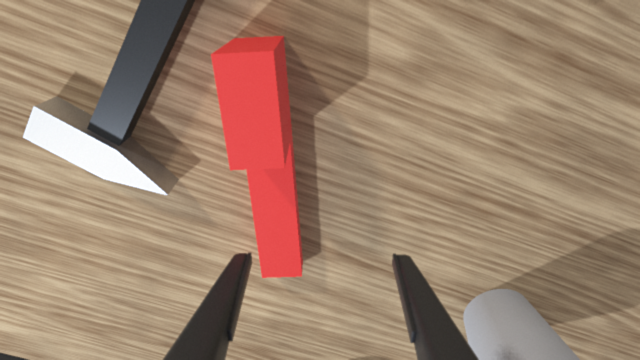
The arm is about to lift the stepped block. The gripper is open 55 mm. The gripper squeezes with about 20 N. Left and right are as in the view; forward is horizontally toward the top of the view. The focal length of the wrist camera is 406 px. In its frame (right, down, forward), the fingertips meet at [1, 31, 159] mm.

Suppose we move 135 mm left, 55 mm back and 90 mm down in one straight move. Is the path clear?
Yes.

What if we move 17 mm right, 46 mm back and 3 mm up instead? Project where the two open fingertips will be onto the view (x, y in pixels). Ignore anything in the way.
[298, 347] and [424, 348]

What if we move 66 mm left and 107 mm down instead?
[173, 151] and [260, 152]

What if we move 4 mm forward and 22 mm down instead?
[259, 218] and [385, 219]

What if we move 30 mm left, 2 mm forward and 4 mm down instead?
[178, 247] and [316, 248]
